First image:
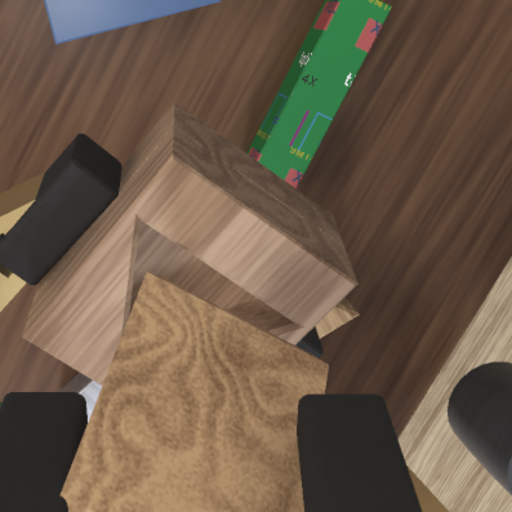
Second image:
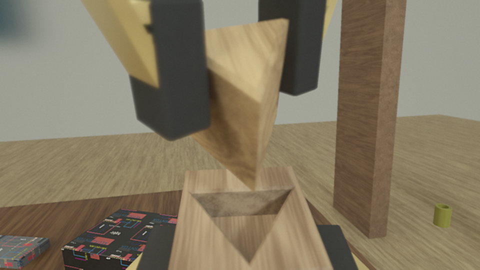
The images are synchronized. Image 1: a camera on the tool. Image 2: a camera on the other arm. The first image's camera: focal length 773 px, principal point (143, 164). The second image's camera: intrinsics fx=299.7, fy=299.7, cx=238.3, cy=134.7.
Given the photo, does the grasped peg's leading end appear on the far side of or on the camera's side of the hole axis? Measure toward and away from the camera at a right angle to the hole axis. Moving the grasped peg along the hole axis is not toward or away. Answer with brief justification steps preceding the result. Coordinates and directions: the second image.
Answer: The second image: leading end at (239, 146), hole at (244, 208)
The first image: leading end at (215, 337), hole at (185, 312)
Let g be the gap along the axis, d the offset away from the second image's camera, and s the offset to the right in the second image
s ≈ -1.2 mm
In the second image it looks 17.0 mm out along the axis: 0.76 g + 0.65 d + 0.01 s = 17.0
In the first image it looks 3.4 mm out along the axis: 0.57 g - 0.62 d + 0.53 s = 3.4
Solving: g = 15.6 mm, d = 7.9 mm
So: Far side

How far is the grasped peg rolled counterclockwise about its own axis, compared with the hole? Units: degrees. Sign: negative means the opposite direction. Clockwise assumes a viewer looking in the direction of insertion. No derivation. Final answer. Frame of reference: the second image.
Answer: +11

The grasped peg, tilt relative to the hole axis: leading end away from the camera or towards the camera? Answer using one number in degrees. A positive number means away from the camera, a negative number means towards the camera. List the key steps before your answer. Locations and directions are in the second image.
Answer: If it were straight, the grasped peg would be seen about 61° from end-on
It's seen about 38° from end-on
Its tail end leans 61 - 38 = 23° towards the camera, so its leading end points away from the camera
So: +23
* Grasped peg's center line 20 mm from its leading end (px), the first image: (177, 469)
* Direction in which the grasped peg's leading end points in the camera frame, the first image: [0.29, -0.65, 0.70]
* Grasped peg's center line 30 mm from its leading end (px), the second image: (237, 58)
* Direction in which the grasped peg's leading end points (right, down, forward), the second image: [0.01, 0.64, 0.77]
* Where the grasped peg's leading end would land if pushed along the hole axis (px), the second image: (239, 191)
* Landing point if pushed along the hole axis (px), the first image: (211, 277)
